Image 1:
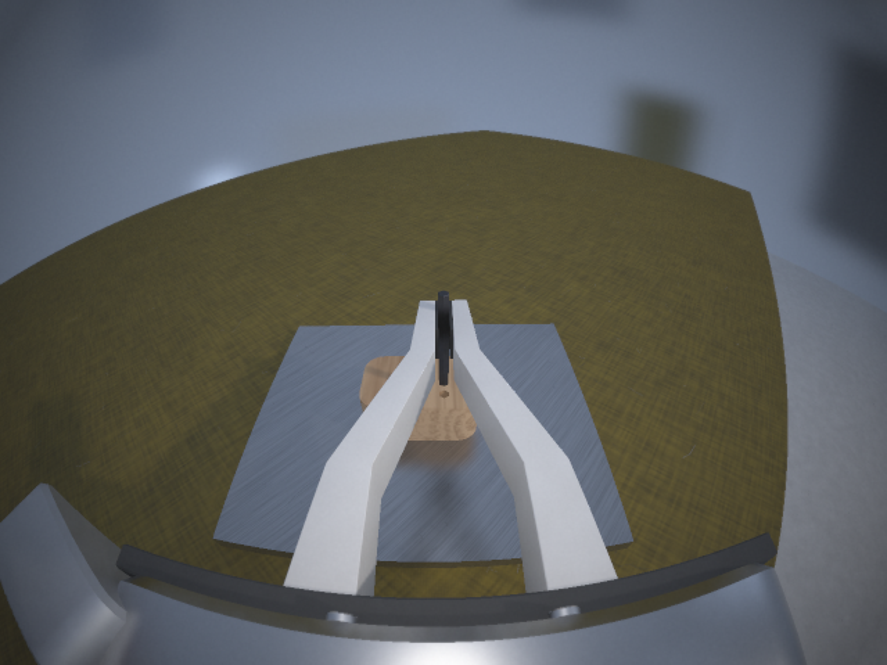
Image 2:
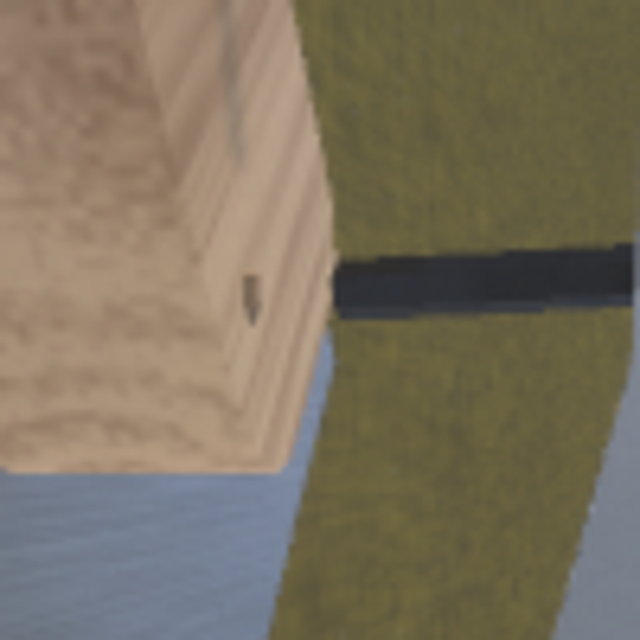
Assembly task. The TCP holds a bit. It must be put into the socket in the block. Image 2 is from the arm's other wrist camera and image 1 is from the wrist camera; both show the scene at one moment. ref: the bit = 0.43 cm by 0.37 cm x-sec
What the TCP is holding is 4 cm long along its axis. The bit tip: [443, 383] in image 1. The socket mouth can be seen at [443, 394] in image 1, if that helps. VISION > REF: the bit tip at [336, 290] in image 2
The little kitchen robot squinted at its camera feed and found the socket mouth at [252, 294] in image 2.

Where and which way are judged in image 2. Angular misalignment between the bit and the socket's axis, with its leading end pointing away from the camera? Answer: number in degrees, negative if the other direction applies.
0
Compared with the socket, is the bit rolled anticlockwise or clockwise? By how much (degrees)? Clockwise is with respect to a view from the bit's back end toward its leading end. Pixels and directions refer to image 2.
Unclear from this view: somewhere between 13 deg clockwise and 24 deg anticlockwise. I'd look again from closer, or from another side.
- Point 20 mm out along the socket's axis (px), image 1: [443, 355]
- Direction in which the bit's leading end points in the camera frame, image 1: [0.00, 0.81, 0.58]
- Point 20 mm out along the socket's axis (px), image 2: [536, 282]
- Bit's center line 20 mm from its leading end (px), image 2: [626, 275]
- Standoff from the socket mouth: 6.1 mm
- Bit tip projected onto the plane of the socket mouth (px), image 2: [251, 293]
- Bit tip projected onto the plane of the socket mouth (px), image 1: [443, 394]
